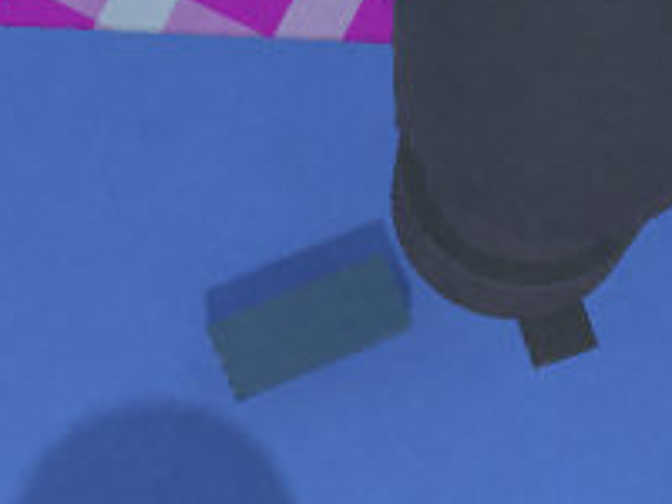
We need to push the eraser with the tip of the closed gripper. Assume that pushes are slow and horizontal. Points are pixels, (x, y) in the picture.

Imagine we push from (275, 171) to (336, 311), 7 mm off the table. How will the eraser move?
It slides, and turns clockwise by about 25° (seen from above).
